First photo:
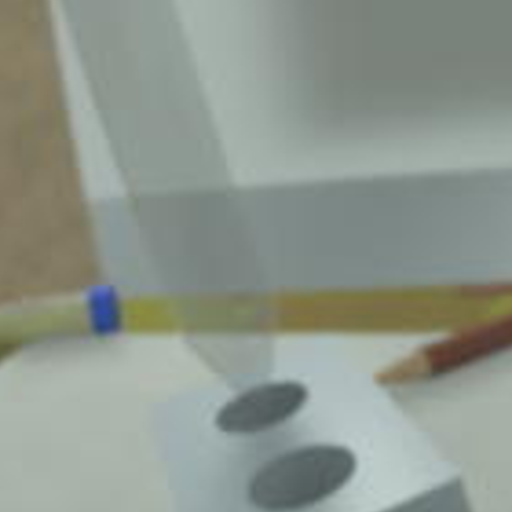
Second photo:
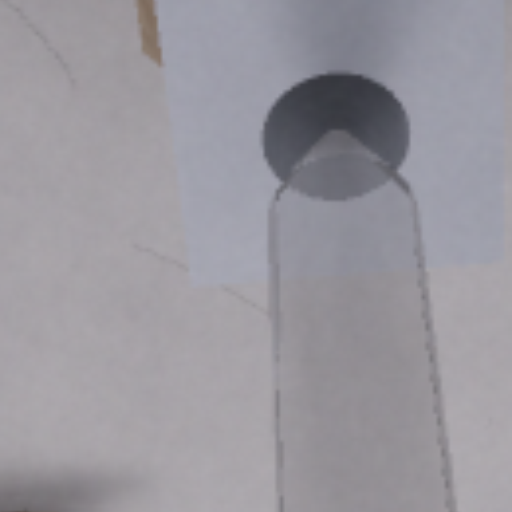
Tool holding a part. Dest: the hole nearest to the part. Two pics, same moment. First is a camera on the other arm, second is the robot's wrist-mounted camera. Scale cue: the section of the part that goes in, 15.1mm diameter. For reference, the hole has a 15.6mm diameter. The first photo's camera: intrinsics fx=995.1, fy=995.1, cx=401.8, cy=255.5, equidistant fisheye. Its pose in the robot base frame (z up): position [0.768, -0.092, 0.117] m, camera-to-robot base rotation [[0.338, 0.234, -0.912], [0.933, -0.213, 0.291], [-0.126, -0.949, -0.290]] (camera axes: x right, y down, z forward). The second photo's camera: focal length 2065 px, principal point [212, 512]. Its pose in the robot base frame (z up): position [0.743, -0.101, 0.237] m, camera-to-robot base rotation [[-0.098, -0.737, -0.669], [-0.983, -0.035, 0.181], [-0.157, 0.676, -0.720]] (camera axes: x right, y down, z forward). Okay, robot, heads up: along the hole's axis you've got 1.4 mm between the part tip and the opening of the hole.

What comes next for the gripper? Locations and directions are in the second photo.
It's lined up and straight, so guide it straight in.
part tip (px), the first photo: [258, 398]
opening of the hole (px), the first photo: [261, 406]
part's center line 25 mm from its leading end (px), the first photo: [204, 254]
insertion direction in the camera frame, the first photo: [0.27, 0.90, 0.33]
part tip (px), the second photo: [336, 145]
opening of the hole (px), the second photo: [336, 138]
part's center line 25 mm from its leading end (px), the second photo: [348, 287]
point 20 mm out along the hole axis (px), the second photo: [345, 248]
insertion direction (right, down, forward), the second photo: [0.00, -0.67, 0.74]
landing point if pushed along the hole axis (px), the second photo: [336, 137]
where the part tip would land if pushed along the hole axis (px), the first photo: [261, 406]

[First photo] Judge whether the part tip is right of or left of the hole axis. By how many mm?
0.0 mm
